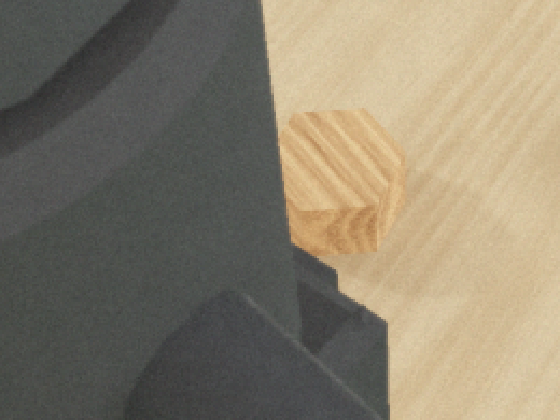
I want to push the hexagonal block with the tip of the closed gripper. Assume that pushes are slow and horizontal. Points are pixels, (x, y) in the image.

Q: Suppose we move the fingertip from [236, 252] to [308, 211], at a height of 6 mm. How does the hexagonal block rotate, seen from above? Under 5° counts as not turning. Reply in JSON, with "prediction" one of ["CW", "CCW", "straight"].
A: {"prediction": "straight"}
